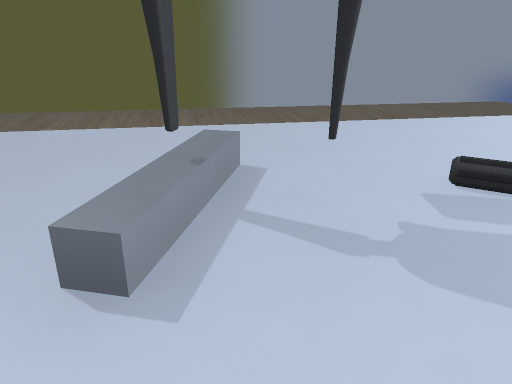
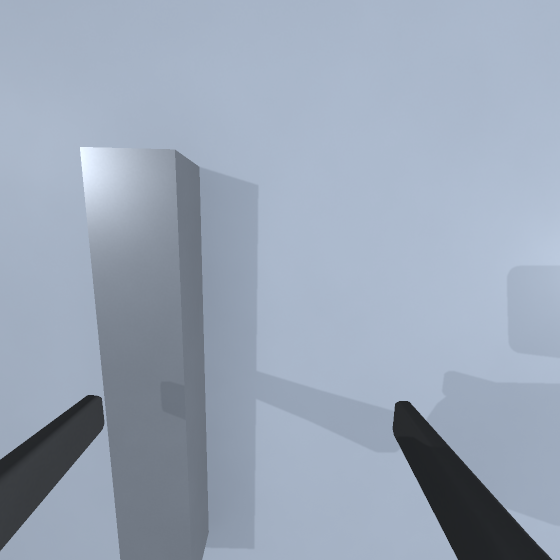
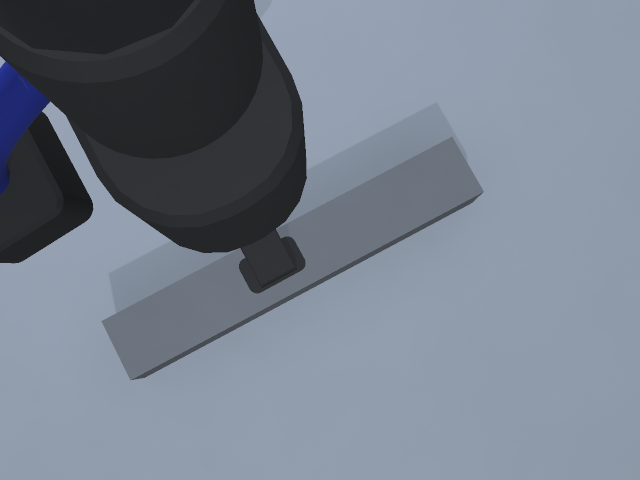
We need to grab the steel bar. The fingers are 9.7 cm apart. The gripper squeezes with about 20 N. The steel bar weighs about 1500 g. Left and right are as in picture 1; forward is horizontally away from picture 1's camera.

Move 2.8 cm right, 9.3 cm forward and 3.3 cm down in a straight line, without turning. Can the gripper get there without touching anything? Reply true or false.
false
